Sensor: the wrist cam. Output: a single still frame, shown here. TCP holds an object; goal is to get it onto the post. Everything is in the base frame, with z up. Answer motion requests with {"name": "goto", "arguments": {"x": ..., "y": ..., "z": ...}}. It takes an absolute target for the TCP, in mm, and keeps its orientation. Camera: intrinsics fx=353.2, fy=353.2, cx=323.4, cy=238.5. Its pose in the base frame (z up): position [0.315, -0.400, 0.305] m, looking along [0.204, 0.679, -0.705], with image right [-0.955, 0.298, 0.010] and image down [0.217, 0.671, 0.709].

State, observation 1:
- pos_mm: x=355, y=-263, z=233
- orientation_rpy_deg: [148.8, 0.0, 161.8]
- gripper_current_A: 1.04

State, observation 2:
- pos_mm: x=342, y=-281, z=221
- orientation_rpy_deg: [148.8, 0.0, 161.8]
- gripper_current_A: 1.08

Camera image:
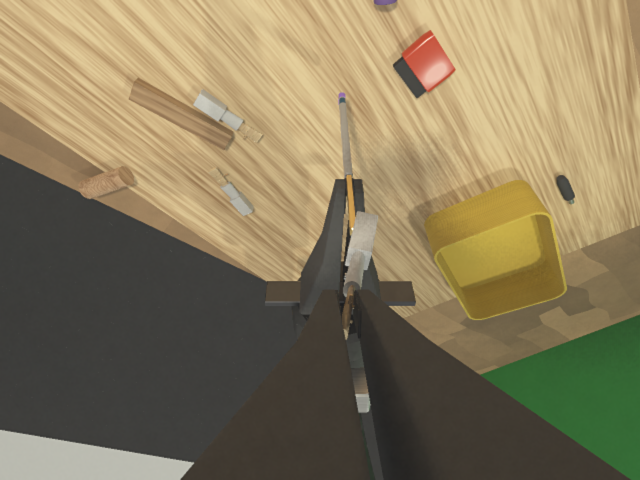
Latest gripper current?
1.08 A

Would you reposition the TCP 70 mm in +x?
{"name": "goto", "arguments": {"x": 412, "y": -281, "z": 221}}

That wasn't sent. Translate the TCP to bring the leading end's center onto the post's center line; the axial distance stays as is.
{"name": "goto", "arguments": {"x": 350, "y": -274, "z": 220}}
